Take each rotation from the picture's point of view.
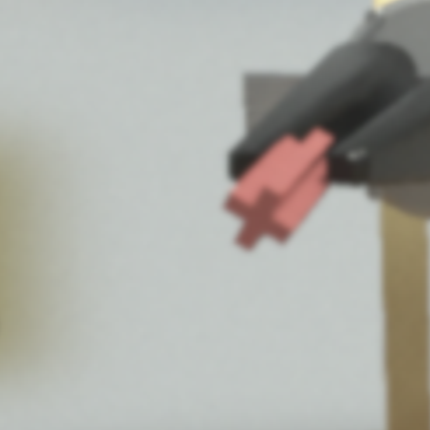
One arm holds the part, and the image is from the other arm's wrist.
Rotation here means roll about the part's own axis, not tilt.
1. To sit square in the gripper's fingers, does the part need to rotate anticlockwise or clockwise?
anticlockwise
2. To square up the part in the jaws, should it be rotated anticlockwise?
yes
